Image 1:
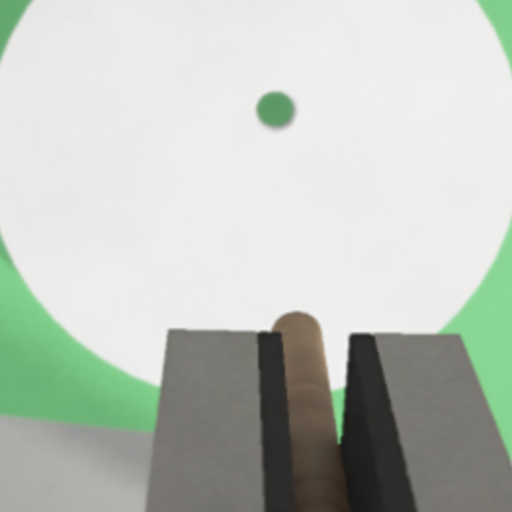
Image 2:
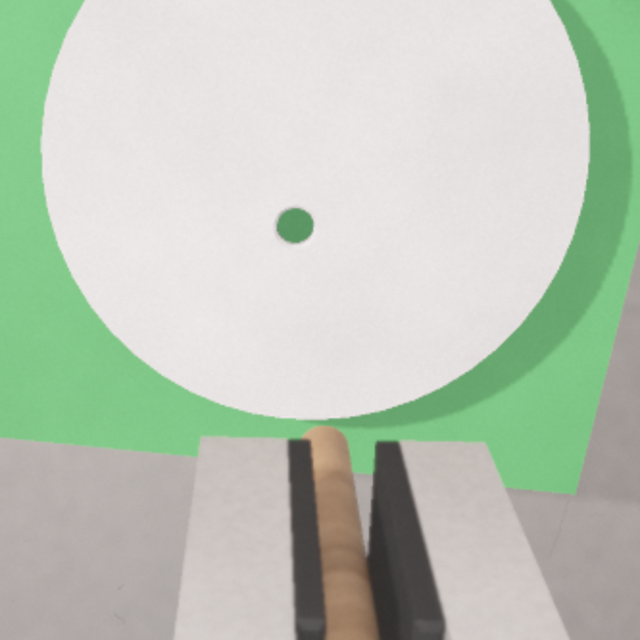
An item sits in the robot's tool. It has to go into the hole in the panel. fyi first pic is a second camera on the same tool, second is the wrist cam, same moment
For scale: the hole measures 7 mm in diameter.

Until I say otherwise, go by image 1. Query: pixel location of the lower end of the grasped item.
(296, 334)
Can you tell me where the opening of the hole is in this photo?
(275, 110)
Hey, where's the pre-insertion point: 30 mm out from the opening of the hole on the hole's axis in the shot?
(281, 162)
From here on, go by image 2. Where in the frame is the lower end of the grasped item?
(323, 448)
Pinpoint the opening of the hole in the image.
(295, 227)
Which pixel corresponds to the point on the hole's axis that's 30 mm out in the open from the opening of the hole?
(300, 277)
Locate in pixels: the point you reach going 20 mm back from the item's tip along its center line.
(335, 553)
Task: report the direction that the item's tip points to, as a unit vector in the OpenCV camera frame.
[-0.02, -0.37, 0.93]
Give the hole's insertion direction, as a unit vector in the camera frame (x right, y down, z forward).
[-0.02, -0.37, 0.93]
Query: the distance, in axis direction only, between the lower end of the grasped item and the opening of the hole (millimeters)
88
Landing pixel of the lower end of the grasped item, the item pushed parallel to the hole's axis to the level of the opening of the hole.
(299, 228)
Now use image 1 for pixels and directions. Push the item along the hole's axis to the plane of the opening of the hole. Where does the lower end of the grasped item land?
(271, 109)
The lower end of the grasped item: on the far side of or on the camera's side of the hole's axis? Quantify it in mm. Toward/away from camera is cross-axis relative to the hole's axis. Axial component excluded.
0 mm
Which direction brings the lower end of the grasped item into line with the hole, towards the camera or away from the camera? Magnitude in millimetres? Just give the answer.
0 mm
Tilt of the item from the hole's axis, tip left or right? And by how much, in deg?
0 deg
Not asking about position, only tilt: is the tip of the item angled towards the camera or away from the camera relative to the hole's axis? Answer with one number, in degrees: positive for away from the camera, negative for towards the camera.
0
